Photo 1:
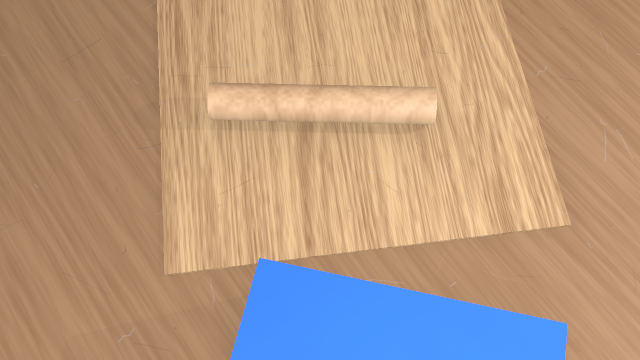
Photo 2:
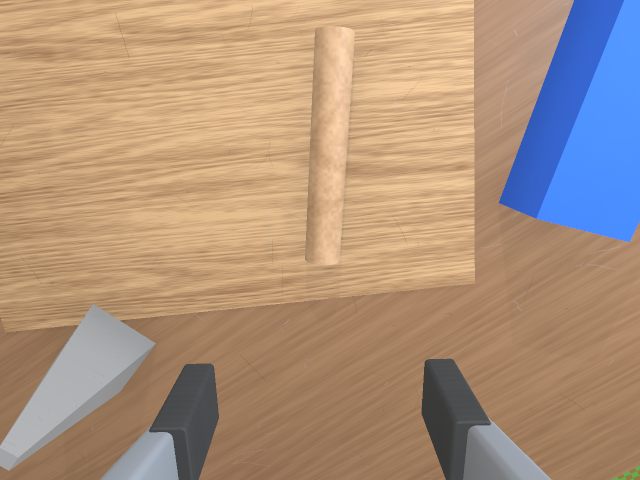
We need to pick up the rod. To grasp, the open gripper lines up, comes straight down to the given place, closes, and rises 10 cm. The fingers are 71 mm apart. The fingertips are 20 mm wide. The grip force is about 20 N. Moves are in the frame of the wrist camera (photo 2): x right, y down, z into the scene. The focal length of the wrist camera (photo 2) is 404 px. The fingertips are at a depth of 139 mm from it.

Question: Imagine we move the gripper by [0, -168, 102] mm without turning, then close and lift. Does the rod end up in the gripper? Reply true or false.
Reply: true

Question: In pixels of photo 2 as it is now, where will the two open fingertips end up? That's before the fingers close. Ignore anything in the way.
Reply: [261, 47] and [379, 45]

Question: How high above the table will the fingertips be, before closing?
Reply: 12 mm

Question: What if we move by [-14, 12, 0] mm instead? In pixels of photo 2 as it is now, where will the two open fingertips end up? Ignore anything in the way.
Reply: [177, 426] and [383, 422]

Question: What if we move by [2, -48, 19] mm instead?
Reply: [235, 252] and [416, 249]

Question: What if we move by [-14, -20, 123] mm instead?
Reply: [244, 290] and [353, 288]
